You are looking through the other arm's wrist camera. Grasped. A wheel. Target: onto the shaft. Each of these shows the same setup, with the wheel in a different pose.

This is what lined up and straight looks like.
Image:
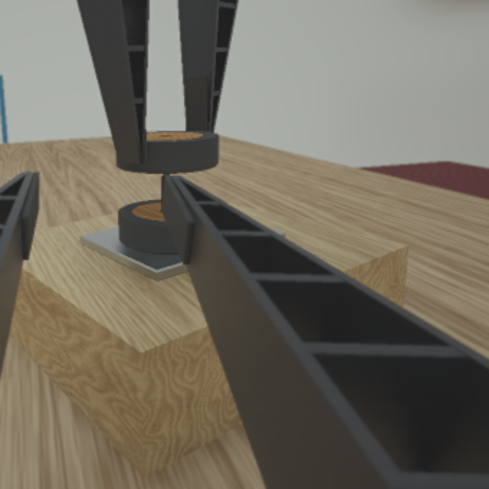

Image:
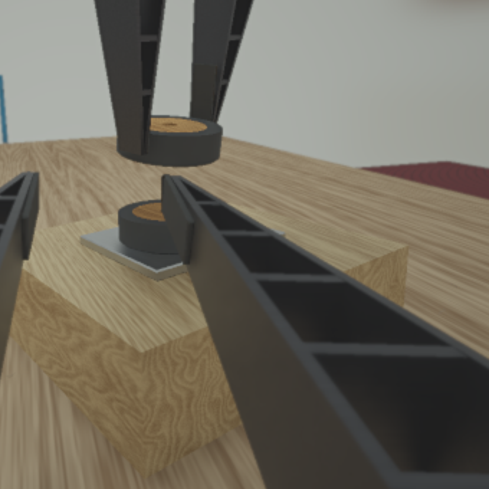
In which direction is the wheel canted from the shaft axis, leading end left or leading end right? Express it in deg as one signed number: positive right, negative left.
-5
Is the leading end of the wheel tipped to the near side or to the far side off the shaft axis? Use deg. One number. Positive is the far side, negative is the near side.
6
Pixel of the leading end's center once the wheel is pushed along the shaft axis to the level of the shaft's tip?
[167, 174]

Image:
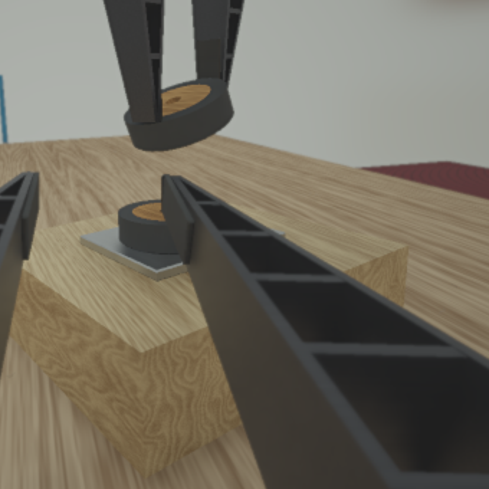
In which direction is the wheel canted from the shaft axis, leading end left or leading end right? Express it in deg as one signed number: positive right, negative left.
16
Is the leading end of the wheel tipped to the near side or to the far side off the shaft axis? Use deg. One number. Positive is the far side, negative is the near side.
16
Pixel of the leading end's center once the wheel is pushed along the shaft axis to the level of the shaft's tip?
[182, 174]

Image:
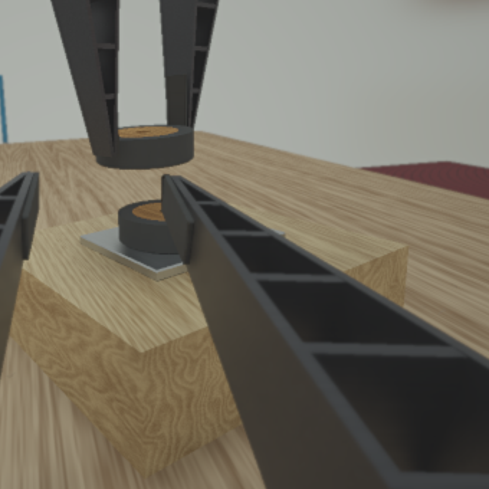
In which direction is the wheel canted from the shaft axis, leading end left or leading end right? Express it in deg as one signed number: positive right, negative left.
1
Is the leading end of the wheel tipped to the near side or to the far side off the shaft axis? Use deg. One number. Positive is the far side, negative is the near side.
2
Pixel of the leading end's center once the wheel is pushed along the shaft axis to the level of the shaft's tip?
[144, 172]

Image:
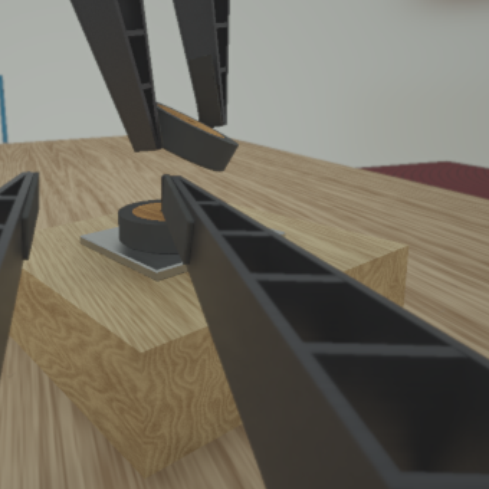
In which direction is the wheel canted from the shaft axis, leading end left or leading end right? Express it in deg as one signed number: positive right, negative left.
-28
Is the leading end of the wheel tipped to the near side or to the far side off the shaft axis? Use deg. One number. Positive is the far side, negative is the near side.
1
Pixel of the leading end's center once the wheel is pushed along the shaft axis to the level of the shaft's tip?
[176, 175]

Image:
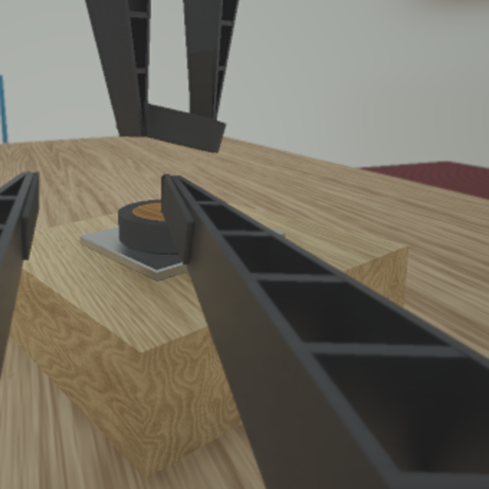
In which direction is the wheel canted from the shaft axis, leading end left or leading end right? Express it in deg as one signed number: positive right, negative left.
-16
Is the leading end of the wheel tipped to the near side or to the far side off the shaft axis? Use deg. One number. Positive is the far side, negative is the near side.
-6
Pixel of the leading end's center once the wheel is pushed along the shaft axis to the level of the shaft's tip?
[166, 176]

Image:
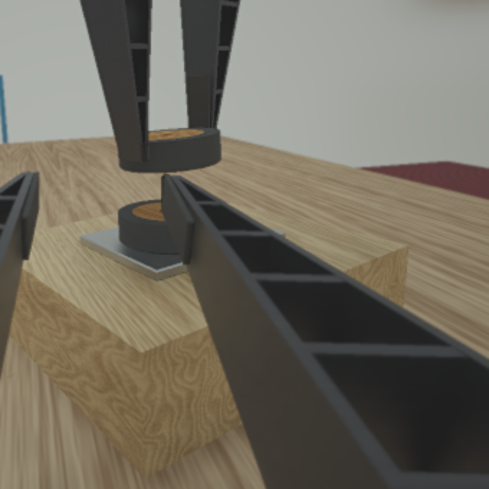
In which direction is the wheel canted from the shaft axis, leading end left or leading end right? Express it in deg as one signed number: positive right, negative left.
3
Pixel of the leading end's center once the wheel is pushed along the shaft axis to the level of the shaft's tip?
[169, 174]

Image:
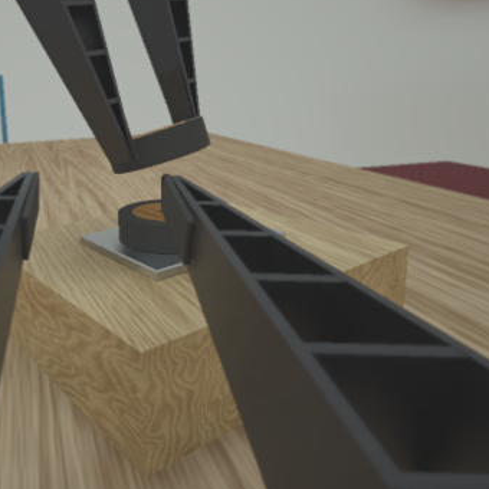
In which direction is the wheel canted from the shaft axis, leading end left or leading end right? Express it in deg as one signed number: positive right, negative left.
16
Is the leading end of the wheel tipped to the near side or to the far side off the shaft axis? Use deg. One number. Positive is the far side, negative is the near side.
-4
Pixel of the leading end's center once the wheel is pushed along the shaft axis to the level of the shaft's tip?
[161, 173]
